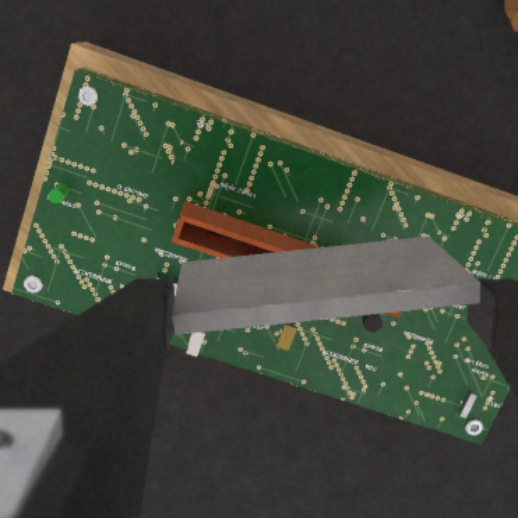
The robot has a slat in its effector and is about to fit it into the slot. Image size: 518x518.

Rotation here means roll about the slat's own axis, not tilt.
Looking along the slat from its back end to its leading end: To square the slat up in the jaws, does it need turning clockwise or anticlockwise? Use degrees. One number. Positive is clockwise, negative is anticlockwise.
6

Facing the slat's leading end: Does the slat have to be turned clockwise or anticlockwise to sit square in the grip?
Anticlockwise

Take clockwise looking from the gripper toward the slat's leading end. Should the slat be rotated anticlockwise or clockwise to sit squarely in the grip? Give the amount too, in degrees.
Clockwise, 6°

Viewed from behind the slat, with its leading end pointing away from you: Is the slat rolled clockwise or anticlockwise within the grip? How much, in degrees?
Anticlockwise, 6°

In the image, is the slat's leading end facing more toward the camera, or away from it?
Away
